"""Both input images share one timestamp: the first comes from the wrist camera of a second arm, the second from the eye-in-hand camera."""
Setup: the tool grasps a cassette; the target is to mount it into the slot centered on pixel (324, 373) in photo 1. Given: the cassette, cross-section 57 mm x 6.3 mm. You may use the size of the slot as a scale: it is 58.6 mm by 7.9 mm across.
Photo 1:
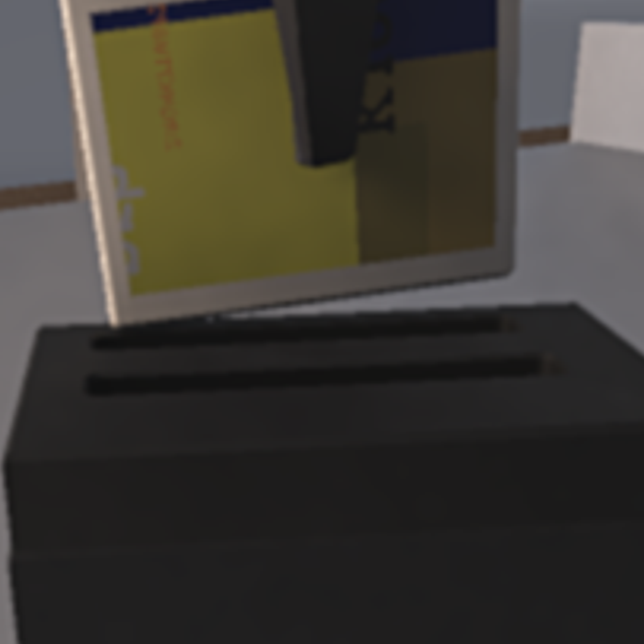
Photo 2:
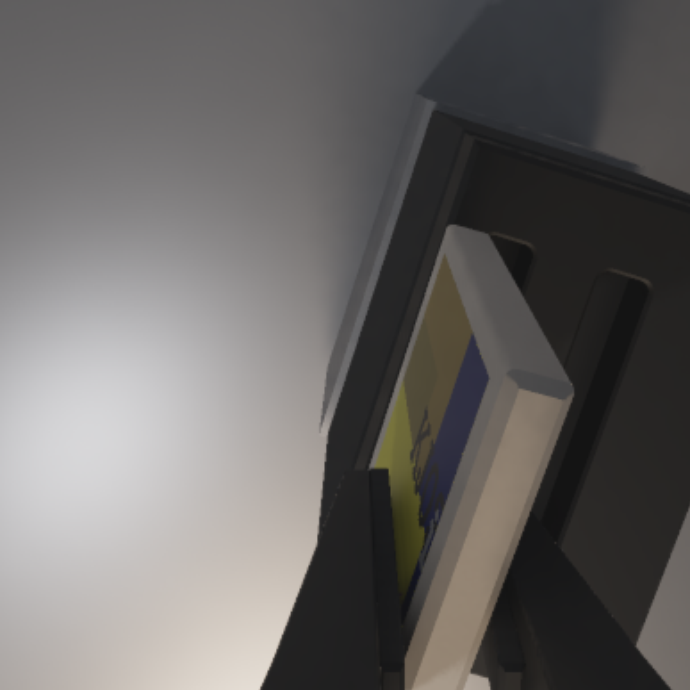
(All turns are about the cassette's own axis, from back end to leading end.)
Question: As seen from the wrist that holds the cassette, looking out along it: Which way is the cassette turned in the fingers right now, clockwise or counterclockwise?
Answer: clockwise
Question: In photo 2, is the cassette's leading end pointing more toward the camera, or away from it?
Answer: away
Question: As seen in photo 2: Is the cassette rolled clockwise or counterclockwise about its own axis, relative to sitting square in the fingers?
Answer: clockwise
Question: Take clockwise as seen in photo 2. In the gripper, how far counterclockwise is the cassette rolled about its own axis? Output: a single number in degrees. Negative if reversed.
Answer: -16
